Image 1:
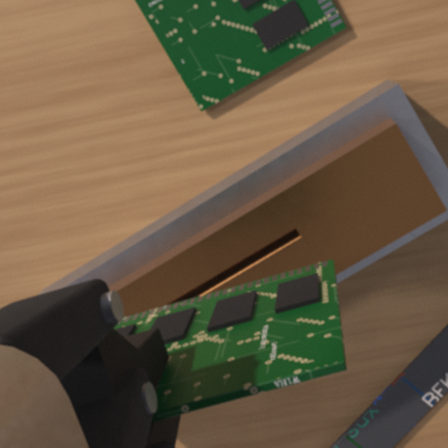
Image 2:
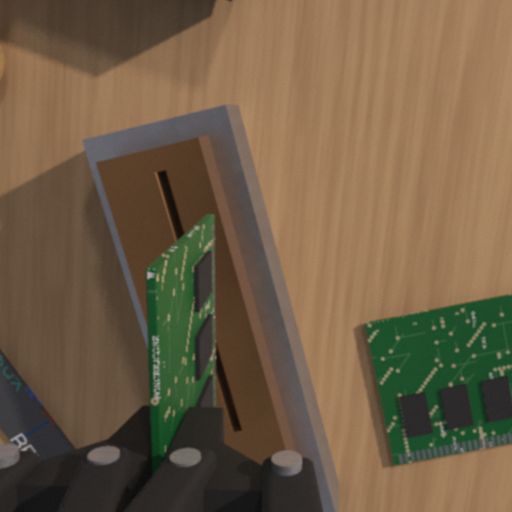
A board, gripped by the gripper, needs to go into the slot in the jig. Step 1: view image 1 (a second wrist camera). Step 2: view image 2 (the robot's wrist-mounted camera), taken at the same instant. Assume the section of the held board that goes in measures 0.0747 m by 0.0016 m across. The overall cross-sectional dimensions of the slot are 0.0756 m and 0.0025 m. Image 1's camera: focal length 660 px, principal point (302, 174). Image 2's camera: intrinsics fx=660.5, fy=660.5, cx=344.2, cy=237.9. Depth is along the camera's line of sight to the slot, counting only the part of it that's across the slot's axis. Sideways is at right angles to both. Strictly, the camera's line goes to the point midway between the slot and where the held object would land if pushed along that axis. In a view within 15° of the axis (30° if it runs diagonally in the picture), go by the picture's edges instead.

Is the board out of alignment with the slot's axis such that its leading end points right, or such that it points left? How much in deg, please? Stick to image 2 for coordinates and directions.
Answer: left, 1°
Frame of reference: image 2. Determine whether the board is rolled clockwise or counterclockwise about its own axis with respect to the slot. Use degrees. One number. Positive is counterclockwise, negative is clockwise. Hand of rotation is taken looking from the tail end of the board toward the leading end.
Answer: -15
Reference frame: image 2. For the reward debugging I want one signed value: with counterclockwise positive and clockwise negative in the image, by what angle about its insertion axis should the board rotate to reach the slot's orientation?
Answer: 15°
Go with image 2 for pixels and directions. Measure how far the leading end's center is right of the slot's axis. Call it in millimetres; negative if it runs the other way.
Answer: 10.5
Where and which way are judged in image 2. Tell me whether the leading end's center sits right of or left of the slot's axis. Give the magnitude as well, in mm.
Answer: right, 10.5 mm
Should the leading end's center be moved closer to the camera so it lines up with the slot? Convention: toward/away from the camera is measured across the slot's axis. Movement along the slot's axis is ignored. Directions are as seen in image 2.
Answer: yes
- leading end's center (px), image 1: (181, 304)
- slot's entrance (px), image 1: (181, 301)
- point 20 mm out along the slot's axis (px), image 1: (167, 332)
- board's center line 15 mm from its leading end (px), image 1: (167, 330)
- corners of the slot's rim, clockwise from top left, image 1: (69, 362), (293, 230), (298, 237), (74, 369)
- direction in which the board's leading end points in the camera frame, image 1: [0.01, -0.18, 0.98]
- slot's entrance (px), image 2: (200, 307)
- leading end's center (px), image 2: (212, 370)
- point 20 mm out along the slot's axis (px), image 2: (183, 331)
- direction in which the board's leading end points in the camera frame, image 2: [-0.03, -0.19, 0.98]
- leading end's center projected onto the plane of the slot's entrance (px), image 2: (230, 333)
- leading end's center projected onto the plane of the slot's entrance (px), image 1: (198, 268)
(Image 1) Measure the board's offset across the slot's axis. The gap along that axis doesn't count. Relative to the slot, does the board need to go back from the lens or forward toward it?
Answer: Back from the lens, 10.8 mm.
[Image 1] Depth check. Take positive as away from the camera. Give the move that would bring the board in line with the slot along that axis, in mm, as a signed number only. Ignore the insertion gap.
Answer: +10.8
